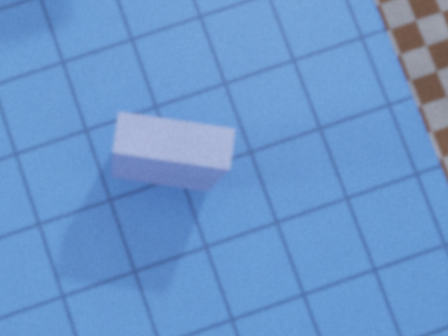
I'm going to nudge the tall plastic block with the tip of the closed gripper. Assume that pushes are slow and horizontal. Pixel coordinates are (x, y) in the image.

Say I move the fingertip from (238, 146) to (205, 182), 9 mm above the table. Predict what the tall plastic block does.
It slides, and turns clockwise by about 10° (seen from above).
